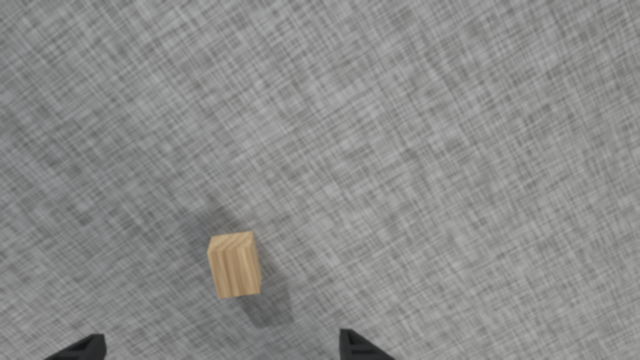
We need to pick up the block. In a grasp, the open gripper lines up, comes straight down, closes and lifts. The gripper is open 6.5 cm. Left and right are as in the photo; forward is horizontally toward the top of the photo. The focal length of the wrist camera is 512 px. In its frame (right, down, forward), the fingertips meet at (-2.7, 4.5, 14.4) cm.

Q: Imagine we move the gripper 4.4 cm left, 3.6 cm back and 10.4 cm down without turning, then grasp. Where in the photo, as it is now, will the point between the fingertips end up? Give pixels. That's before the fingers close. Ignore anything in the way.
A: (164, 258)

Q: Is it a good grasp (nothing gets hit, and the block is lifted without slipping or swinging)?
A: No

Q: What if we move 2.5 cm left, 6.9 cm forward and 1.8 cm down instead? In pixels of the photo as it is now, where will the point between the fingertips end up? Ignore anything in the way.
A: (115, 82)
